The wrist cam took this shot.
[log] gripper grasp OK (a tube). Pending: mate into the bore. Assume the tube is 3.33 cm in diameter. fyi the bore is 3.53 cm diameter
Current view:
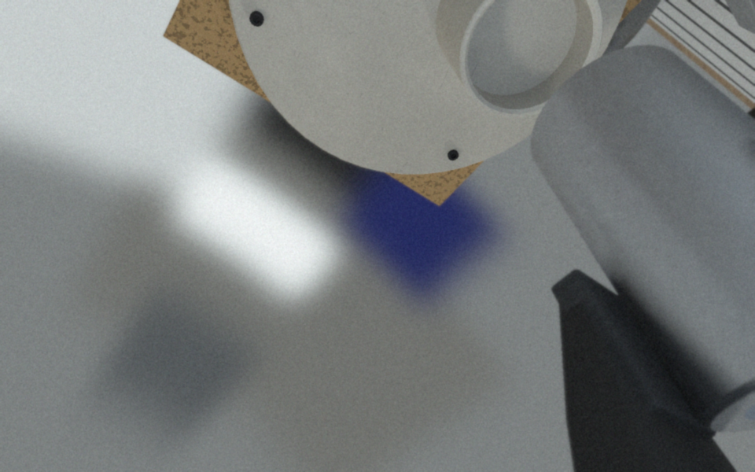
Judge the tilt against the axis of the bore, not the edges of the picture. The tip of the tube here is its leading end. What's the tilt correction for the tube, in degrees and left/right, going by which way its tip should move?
4.7° right
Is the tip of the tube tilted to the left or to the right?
The tip is tilted to the left.
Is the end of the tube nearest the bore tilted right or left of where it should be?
left
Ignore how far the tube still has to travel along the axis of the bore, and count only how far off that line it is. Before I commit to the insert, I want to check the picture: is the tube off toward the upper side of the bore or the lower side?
It's off toward the lower side in the picture.
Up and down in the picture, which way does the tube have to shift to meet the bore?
Up
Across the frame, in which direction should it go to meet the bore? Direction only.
left
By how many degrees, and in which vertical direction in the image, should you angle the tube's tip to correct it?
8.8° down
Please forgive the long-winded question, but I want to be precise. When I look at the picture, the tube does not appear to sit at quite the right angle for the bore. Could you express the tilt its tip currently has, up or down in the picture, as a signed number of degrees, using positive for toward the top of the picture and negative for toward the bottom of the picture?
+8.8°
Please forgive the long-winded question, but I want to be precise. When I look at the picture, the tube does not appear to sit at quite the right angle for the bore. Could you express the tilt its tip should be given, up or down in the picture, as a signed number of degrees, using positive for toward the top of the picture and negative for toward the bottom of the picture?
-8.8°
